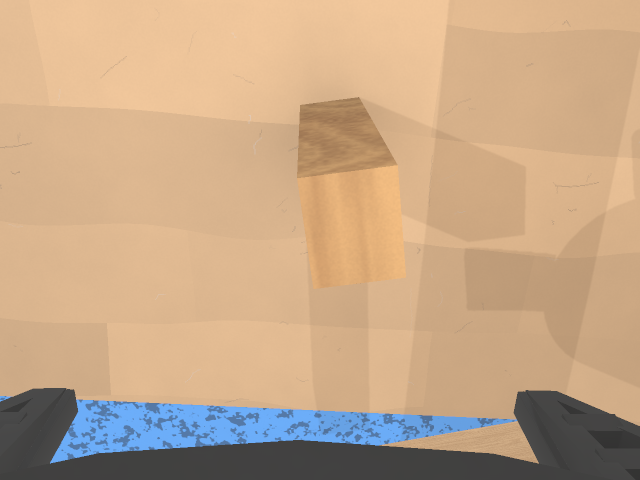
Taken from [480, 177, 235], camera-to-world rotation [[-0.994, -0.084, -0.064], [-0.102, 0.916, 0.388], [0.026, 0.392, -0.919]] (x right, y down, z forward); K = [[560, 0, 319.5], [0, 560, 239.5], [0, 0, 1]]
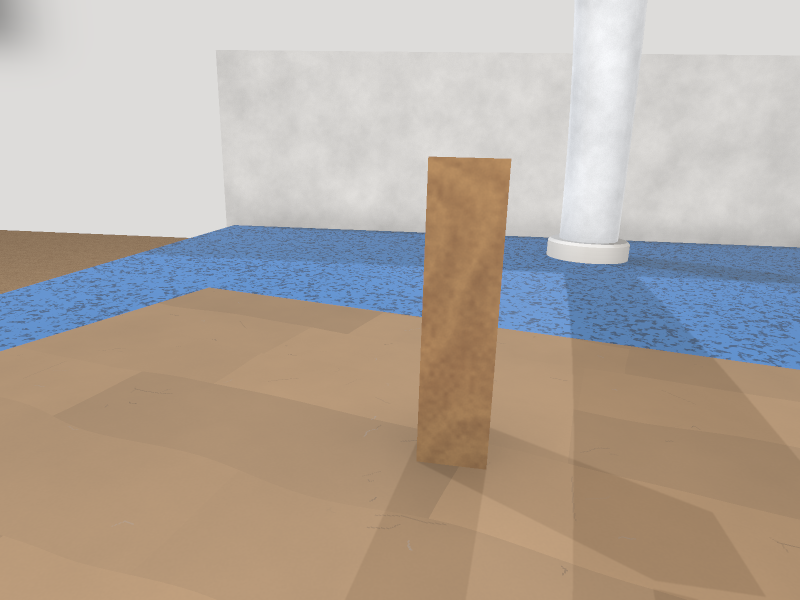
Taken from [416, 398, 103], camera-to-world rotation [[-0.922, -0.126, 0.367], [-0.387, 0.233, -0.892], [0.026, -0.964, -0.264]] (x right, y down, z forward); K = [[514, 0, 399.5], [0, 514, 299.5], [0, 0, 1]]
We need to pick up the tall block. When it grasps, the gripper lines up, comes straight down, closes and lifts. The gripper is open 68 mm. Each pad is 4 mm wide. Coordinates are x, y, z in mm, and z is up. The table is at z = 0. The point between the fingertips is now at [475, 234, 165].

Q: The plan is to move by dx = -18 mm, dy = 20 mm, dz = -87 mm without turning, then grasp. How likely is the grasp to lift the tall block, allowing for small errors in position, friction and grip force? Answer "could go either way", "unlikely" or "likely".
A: unlikely
